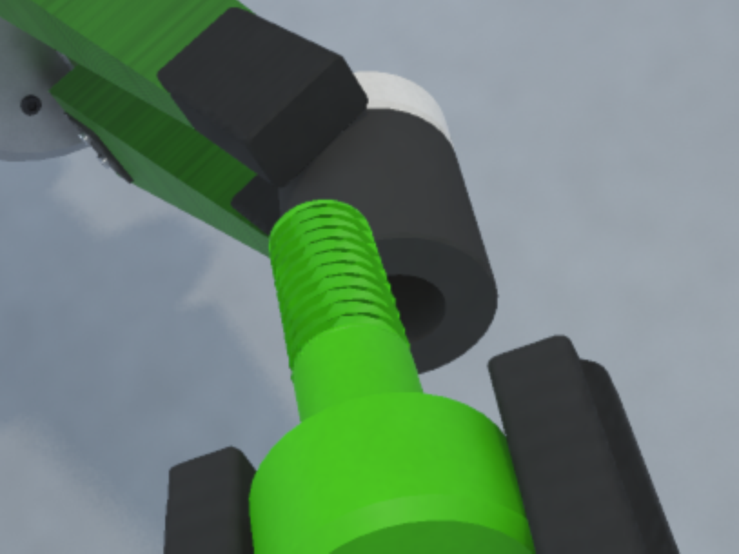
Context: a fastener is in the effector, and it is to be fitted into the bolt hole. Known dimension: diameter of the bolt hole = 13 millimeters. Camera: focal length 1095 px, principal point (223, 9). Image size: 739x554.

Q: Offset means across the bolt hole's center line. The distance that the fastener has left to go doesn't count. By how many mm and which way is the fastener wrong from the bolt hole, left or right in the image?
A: 7 mm left

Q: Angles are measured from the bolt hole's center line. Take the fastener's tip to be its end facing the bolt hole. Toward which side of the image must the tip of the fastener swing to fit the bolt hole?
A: Right

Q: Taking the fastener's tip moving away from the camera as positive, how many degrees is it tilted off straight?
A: 6°

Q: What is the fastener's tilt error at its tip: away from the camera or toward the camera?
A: The tip is off by 6° away from the camera.

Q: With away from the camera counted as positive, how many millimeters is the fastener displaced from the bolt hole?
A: -19 mm

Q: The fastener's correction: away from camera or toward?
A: Away from the camera.

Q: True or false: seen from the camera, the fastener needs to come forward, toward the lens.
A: False
